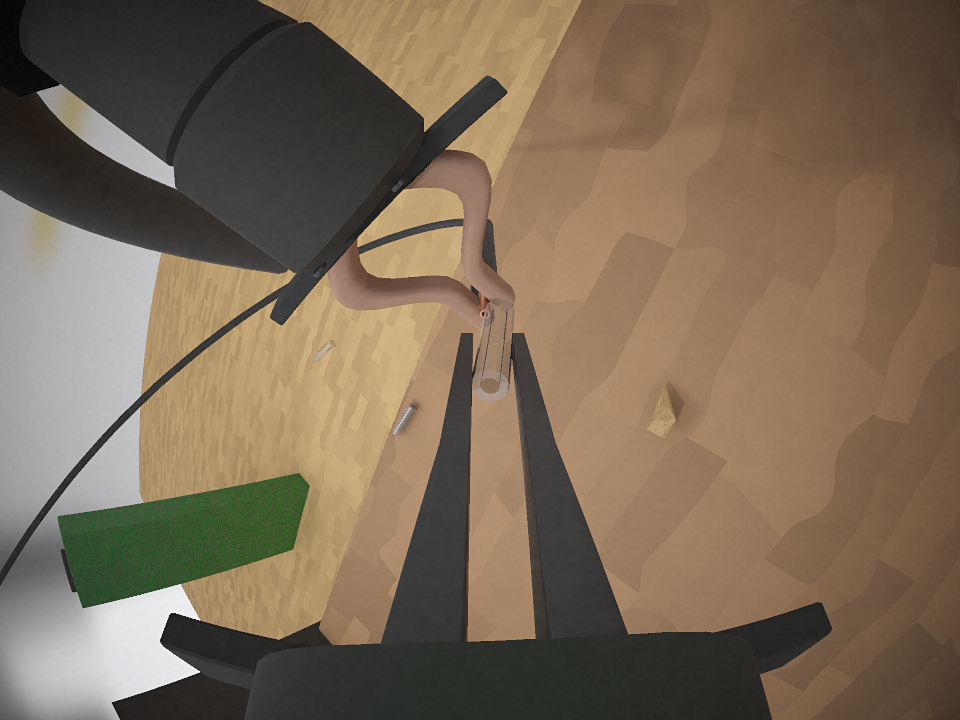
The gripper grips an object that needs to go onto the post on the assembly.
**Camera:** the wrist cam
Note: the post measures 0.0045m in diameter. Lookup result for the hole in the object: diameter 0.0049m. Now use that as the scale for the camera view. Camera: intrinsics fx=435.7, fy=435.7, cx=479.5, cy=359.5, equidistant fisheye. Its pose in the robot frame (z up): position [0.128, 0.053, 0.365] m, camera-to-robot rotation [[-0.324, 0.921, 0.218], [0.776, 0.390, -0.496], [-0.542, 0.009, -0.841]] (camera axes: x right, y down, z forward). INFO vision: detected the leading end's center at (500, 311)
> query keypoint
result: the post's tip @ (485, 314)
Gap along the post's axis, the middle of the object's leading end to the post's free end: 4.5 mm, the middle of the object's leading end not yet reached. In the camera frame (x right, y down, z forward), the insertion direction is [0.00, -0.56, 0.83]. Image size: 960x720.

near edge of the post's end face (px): (484, 309)
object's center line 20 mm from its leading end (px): (495, 343)
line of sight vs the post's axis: 28°
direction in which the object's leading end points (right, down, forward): [0.10, -0.56, 0.82]
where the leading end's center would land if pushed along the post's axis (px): (499, 305)
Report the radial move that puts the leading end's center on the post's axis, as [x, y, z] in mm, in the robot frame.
[4.6, -3.7, 1.1]
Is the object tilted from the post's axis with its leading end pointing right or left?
right
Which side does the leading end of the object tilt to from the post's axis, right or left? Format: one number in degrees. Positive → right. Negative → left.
6
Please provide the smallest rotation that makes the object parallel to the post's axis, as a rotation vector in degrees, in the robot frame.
[-5, 0, 3]
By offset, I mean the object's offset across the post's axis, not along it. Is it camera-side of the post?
Yes.
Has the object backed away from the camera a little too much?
No
